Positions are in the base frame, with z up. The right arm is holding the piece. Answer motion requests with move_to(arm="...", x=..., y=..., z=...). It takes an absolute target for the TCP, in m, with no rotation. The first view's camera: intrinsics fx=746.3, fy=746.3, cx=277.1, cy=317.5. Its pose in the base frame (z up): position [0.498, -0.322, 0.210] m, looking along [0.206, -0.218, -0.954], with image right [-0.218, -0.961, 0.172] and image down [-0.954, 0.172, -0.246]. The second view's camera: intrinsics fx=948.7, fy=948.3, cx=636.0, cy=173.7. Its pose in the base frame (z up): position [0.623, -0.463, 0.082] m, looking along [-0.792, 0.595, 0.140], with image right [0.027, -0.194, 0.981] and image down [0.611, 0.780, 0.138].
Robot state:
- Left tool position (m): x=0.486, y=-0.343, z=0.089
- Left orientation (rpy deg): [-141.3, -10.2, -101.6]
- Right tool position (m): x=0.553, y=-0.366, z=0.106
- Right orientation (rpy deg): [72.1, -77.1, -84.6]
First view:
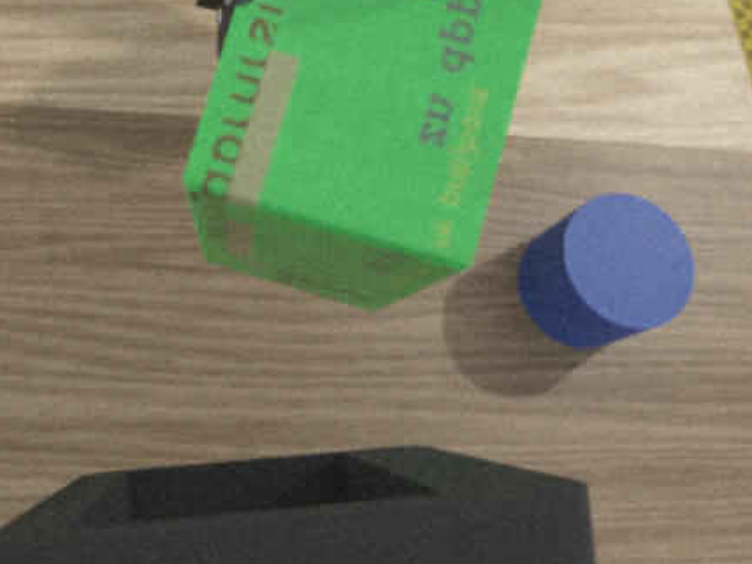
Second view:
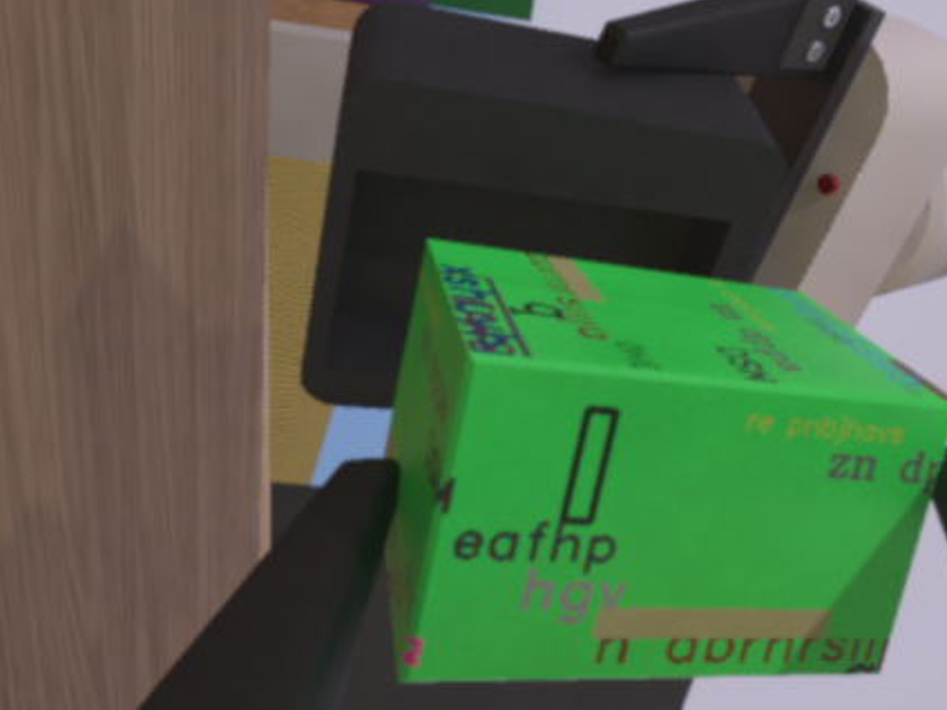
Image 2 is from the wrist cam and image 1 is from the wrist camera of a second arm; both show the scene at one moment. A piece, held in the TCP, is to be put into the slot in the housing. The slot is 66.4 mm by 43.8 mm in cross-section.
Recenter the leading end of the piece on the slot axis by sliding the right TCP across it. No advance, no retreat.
move_to(arm="right", x=0.555, y=-0.355, z=0.100)
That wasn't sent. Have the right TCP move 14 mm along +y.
move_to(arm="right", x=0.553, y=-0.352, z=0.106)
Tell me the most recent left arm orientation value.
[-141.3, -10.2, -101.6]
